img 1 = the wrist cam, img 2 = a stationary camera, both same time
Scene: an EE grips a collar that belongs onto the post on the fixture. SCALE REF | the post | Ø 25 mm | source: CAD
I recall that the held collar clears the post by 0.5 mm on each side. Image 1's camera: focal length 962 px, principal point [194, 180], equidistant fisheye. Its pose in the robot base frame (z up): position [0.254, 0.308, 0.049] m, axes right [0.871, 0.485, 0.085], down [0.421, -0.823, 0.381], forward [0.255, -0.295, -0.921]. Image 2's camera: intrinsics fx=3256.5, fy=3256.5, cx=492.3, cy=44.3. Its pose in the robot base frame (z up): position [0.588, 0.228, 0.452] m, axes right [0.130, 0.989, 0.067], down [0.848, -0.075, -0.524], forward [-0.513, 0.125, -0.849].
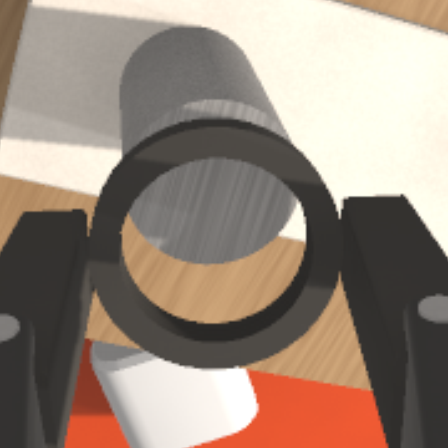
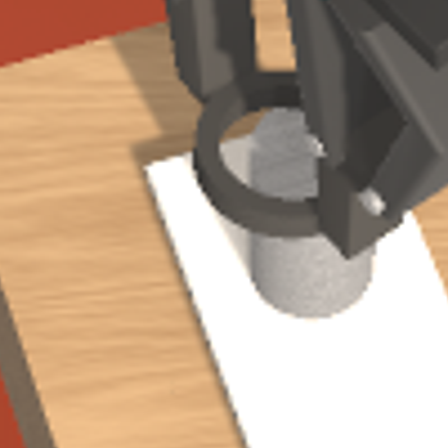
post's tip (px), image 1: [213, 184]
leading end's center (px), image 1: [214, 237]
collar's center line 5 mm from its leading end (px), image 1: [215, 248]
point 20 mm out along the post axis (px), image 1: [230, 248]
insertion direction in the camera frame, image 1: [-0.09, -0.38, 0.92]
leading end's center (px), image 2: [285, 164]
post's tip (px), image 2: [315, 153]
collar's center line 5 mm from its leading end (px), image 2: [287, 147]
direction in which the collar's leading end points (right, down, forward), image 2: [-0.14, 0.62, 0.77]
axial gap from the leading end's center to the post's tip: 2.7 mm
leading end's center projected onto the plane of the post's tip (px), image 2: [285, 171]
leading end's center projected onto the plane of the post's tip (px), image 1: [212, 229]
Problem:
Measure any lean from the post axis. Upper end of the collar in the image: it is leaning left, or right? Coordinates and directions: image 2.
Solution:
right
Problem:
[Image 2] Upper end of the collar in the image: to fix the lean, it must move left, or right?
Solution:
left
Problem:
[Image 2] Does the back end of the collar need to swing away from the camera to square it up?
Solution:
No
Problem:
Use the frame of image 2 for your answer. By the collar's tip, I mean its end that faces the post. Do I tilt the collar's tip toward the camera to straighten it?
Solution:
No.
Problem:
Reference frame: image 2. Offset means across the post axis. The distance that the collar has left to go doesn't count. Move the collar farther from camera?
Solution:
Yes
